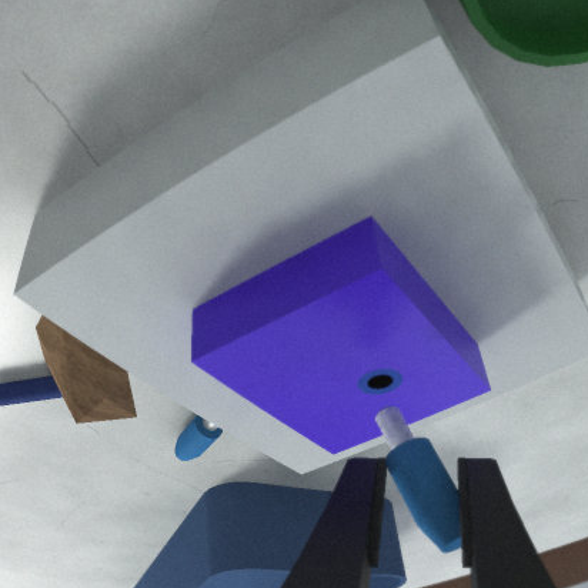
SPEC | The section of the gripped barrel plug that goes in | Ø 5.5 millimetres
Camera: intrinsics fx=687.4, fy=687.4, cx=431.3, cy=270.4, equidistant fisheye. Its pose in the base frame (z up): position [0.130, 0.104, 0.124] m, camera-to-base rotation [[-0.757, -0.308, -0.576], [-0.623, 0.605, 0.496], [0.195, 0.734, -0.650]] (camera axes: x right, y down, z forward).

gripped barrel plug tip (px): (385, 411)
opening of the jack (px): (380, 381)
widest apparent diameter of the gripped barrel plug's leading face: 18 px
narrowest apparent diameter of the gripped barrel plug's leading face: 8 px
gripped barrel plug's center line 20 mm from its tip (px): (426, 487)
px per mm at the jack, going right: 4.4
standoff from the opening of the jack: 10 mm
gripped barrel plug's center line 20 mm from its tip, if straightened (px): (401, 495)
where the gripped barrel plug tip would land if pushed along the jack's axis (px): (378, 374)
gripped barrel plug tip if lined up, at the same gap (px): (387, 418)
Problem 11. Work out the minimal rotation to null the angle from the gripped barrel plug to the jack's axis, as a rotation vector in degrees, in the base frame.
[-10, 11, 0]
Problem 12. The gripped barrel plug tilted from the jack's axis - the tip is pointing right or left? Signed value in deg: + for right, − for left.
-15
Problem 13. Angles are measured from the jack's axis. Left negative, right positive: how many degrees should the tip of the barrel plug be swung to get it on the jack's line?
15°
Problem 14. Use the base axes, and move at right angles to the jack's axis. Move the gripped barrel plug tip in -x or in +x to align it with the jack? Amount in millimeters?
2 mm -x
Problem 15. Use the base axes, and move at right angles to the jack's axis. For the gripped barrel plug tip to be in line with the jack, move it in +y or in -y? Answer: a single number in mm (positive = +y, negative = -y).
2
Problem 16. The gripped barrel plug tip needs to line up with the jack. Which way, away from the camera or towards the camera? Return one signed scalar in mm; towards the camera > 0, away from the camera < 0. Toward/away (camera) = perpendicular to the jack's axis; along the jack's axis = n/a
-3
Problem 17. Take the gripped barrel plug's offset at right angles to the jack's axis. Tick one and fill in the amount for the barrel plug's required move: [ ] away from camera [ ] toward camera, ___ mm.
Away from camera, 3 mm
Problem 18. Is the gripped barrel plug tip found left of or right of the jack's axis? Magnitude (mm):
0 mm
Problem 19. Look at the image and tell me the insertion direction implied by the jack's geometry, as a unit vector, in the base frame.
[0.00, 0.00, -1.00]
